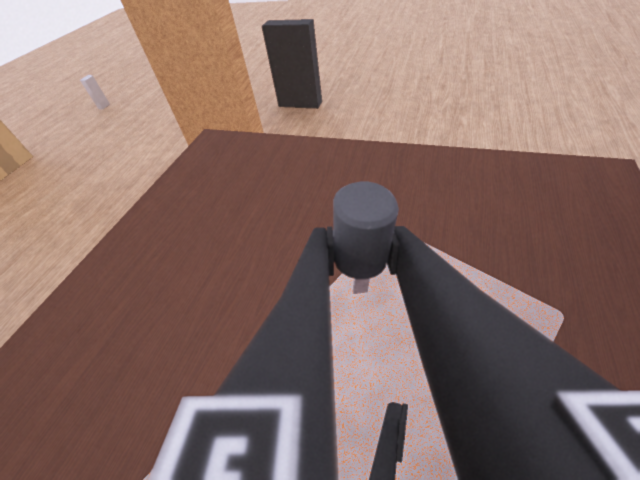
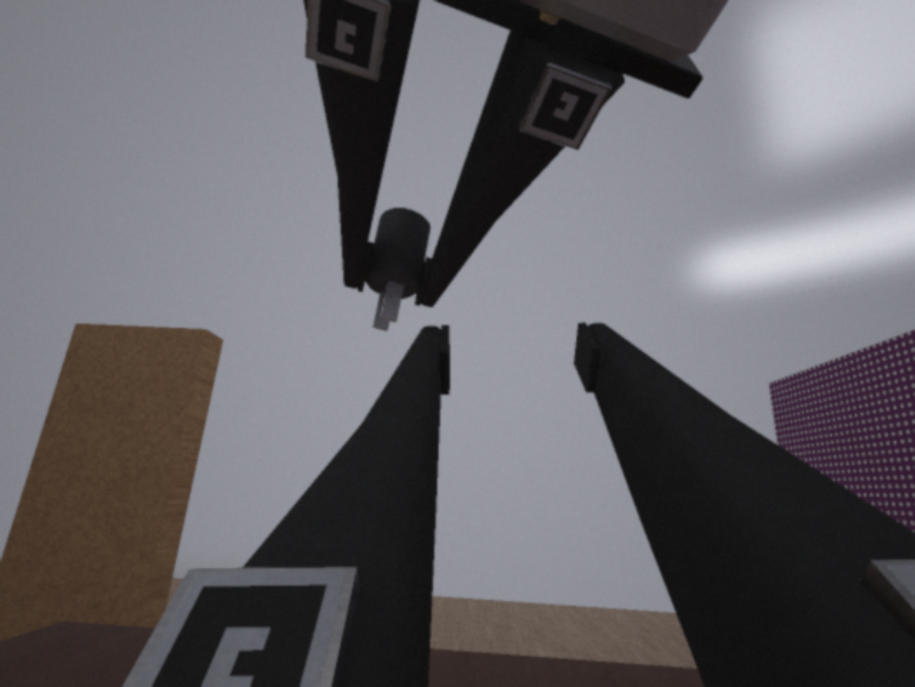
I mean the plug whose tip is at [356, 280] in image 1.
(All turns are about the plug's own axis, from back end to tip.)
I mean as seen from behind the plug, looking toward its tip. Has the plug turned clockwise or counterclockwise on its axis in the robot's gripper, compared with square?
counterclockwise
